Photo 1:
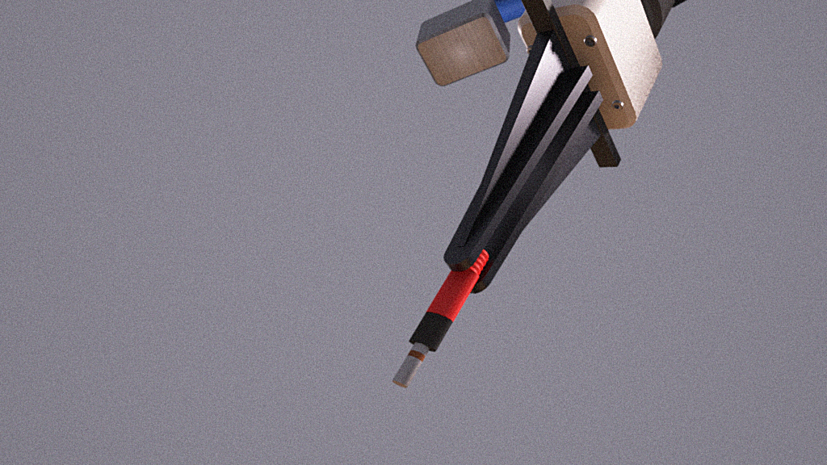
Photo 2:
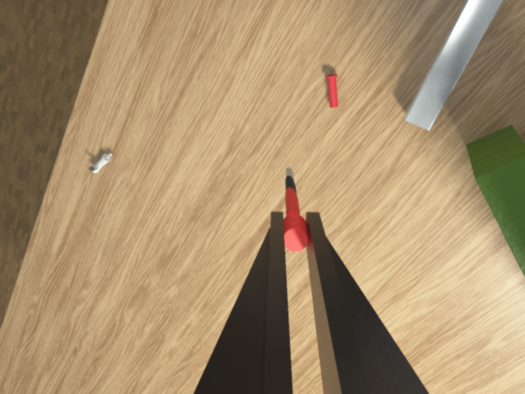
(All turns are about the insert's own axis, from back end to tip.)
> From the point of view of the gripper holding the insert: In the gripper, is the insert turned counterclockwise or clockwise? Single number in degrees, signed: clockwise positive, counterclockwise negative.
-15
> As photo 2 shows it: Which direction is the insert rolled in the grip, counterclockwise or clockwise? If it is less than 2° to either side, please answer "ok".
counterclockwise
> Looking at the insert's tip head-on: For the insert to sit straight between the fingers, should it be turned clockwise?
no
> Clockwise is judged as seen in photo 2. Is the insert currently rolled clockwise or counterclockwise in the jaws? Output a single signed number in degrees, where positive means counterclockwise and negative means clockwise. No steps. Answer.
15
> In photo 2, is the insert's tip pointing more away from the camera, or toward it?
away
